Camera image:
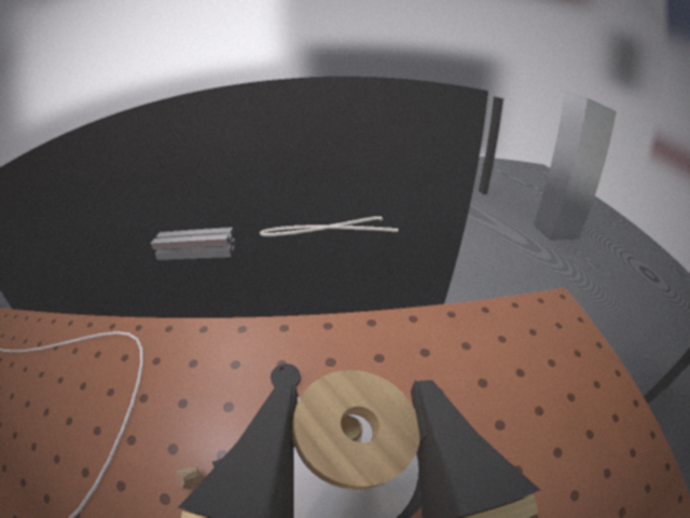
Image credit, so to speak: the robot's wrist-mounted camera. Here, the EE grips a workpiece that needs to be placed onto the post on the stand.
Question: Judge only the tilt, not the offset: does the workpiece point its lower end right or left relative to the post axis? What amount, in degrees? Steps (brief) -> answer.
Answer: Lower end at (353, 431)
10 mm back along its center line: (363, 420)
If it were straight, that would be at (354, 420)
The difference has a component of 8.6 px right
At about 3.52 px/mm, that's 8.6 / 3.52 = 2.4 mm
Its back end leans asin(2.4 / 10) = 14° that way, so its lower end points left
Answer: 14° left
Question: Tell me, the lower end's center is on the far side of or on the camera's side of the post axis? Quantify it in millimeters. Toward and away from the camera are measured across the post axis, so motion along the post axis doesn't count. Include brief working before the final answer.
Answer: Lower end at (353, 431), post at (347, 428)
Gap along the axis ≈ 4.8 mm
Pushed straight on, it lands at (353, 436)
Its miss has a component of 8.2 px towards the camera
Scale that way ≈ 2.7 px/mm
Offset = 8.2 / 2.7 = 3.0 mm
Answer: 3.0 mm to the camera's side
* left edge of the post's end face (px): (334, 427)
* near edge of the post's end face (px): (346, 439)
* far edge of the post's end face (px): (348, 416)
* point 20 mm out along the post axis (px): (348, 403)
